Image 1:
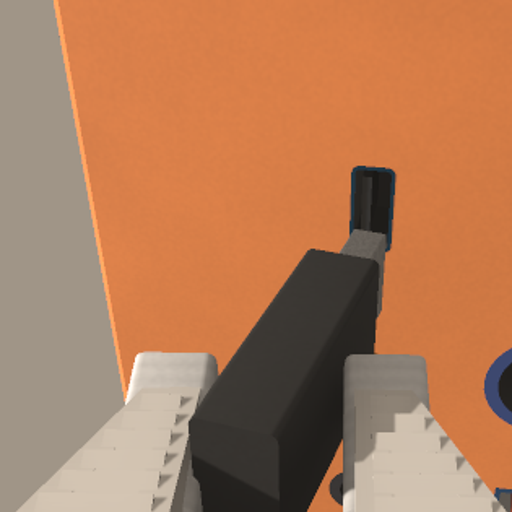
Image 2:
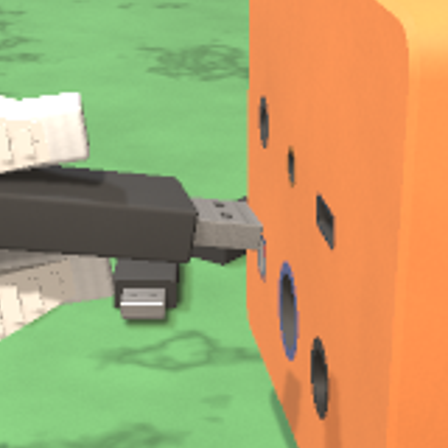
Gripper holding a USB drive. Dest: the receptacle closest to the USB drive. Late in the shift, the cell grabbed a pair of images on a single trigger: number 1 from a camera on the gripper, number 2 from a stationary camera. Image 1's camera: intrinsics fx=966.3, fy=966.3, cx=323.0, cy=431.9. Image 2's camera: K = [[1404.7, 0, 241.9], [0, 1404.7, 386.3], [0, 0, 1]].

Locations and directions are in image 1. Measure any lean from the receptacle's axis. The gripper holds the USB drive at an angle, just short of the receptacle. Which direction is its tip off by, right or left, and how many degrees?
Right, 10 degrees

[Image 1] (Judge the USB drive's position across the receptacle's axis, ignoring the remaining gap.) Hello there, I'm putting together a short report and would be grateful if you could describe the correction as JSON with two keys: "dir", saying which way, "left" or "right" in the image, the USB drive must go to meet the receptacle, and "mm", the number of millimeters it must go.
{"dir": "left", "mm": 1.3}

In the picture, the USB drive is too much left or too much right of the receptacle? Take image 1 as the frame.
Too much right

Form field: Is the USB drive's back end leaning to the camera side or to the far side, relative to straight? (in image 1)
The back end leans 3° to the camera side.

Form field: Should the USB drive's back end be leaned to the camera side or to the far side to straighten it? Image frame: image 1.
The back end should be leaned 3° to the far side.

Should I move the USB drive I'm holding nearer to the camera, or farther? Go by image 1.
I should move it nearer.

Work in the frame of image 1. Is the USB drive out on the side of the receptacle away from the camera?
Yes

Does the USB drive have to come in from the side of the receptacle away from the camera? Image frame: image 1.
Yes
